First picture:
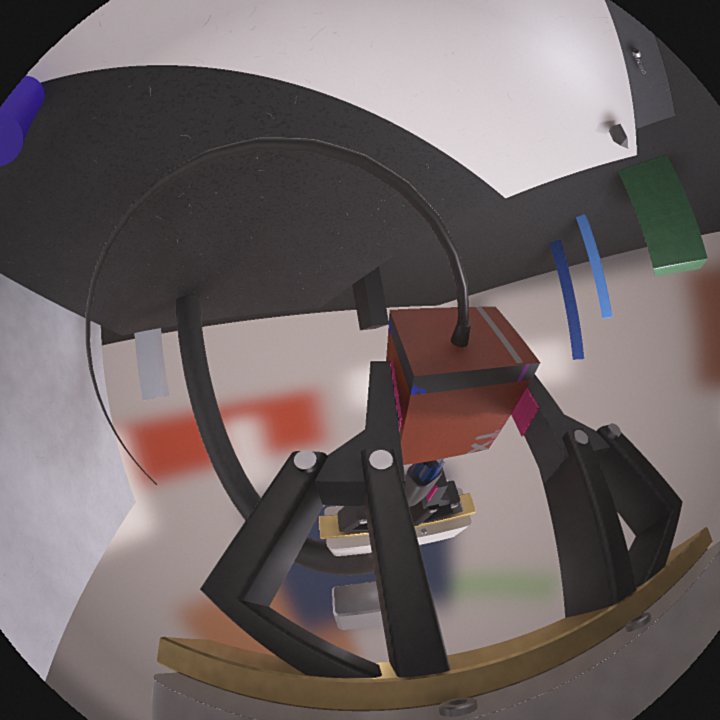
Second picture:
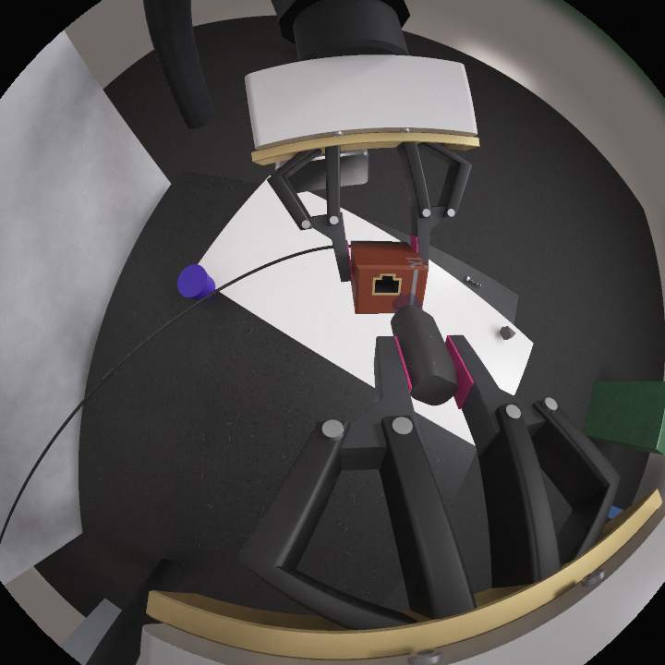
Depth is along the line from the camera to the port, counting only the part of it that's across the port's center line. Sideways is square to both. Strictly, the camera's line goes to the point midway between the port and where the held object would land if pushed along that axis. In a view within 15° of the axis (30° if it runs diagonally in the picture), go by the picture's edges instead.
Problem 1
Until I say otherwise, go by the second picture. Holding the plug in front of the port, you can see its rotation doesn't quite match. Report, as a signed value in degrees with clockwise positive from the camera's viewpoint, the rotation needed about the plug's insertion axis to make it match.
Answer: -29 degrees

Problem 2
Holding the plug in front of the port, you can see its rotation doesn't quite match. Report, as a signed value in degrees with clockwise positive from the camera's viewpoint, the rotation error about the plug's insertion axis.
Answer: +29 degrees

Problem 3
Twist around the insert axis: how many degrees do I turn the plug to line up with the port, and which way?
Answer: 29°, counterclockwise

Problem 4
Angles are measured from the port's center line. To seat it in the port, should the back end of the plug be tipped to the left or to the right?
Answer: right

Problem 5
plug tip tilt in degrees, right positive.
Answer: 3

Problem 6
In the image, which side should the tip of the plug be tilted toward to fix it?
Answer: Left

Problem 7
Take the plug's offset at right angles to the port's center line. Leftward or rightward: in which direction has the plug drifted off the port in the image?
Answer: Rightward

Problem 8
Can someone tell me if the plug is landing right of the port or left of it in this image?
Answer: It's landing right of it.

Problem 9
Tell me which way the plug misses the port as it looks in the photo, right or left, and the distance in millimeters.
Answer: Right, 5.0 millimeters
